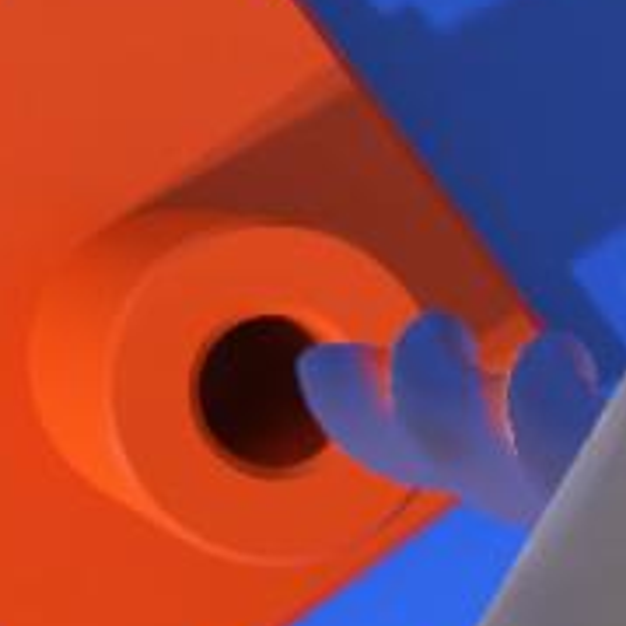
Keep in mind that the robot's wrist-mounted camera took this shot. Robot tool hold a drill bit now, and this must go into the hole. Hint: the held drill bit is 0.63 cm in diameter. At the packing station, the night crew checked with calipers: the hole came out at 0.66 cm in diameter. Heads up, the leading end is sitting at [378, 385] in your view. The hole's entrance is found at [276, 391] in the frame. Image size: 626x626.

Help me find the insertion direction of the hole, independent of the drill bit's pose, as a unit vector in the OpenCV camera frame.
[0.01, 0.07, 1.00]
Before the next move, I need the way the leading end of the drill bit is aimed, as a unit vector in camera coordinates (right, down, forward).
[0.01, 0.07, 1.00]
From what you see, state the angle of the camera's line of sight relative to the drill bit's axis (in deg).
13
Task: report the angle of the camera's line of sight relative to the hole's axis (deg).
11
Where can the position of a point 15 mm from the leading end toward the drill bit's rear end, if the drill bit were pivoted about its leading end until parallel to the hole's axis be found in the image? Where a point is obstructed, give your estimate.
[474, 412]
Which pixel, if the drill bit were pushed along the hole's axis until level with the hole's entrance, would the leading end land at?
[276, 356]
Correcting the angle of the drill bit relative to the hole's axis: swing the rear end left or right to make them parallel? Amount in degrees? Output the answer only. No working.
0 degrees
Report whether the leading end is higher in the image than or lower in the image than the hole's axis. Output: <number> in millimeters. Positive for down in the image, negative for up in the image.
-1
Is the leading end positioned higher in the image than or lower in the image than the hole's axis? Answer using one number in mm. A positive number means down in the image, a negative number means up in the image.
-1
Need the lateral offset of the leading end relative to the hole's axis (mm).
1
